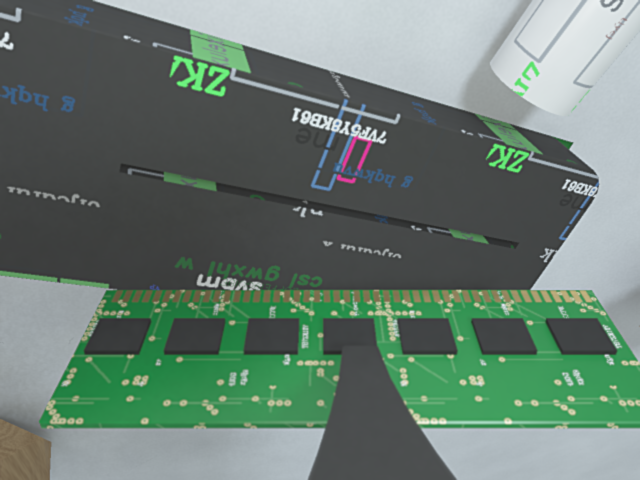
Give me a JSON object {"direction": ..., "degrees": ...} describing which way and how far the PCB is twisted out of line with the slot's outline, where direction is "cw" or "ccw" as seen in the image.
{"direction": "ccw", "degrees": 20}
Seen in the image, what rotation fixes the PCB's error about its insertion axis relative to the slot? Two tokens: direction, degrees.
clockwise 20
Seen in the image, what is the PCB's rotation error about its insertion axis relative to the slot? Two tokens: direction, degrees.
anticlockwise 20
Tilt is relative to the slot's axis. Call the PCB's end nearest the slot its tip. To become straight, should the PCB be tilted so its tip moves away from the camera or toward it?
It should be tilted so its tip moves toward the camera.
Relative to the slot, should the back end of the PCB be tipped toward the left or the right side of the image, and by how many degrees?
Toward the right side, 10 degrees
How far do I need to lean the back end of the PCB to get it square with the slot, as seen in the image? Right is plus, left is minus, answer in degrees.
10°
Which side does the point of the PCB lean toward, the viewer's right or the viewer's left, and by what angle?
The viewer's right, 10°
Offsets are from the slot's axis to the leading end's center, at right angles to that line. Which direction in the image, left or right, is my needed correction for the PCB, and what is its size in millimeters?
Right, 6 mm
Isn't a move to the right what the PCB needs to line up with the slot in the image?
Yes
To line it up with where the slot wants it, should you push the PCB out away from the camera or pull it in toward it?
Pull in
